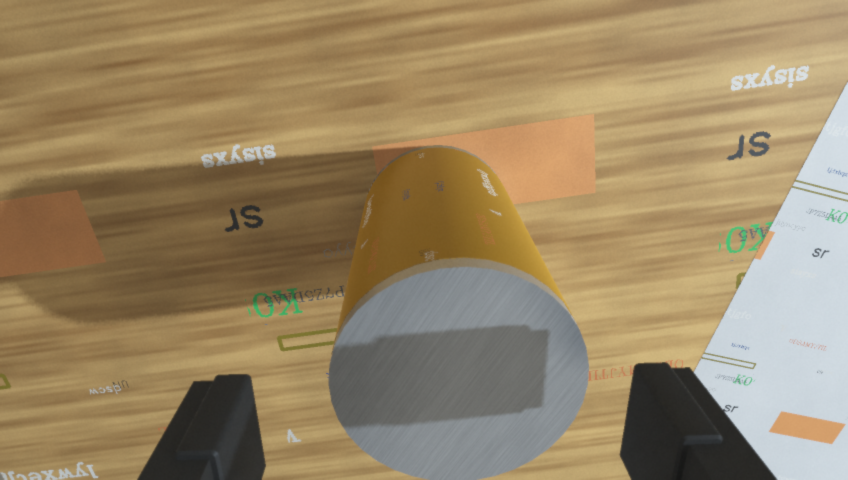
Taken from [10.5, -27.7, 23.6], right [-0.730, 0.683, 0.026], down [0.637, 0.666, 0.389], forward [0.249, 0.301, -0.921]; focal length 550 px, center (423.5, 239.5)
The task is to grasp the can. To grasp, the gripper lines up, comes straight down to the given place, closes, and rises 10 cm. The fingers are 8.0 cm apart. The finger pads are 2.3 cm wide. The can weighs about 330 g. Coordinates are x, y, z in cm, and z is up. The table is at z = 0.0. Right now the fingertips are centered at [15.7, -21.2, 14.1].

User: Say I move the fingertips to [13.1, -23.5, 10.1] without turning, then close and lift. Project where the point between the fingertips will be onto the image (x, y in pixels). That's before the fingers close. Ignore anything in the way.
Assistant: [450, 208]

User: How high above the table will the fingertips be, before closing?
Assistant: 10.1 cm

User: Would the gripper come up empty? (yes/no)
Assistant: yes
